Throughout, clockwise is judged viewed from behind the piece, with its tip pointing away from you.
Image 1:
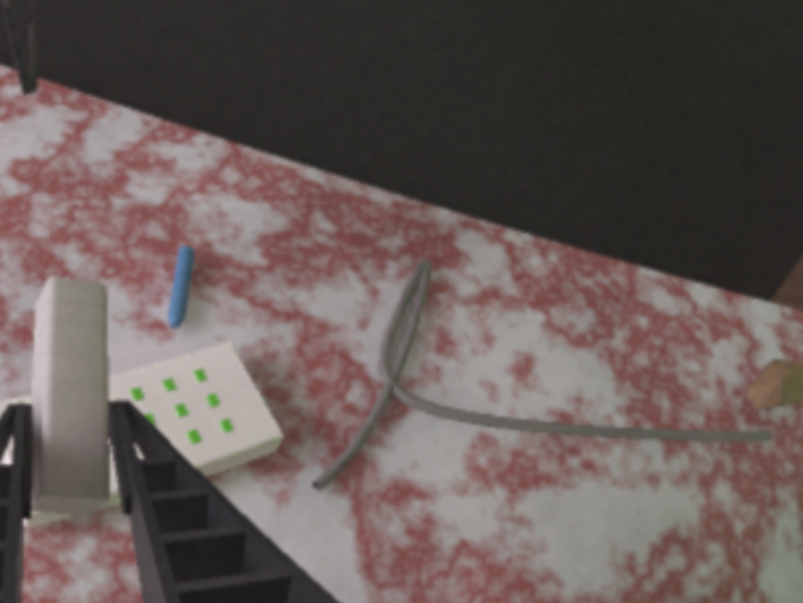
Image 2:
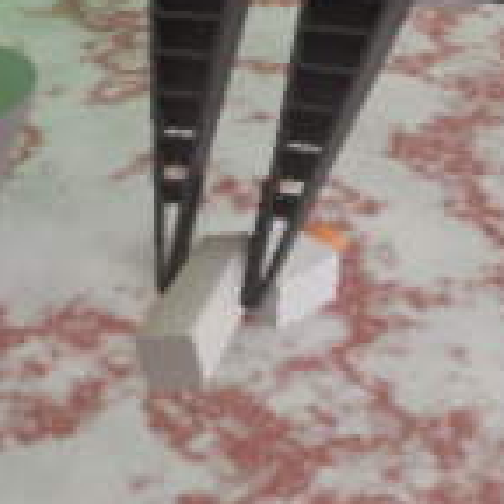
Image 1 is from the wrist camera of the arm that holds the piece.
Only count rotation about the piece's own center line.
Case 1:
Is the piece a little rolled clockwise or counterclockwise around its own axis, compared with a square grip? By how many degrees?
clockwise, 15°
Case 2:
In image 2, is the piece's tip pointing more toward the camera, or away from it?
toward
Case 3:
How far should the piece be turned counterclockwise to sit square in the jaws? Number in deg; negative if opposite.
15
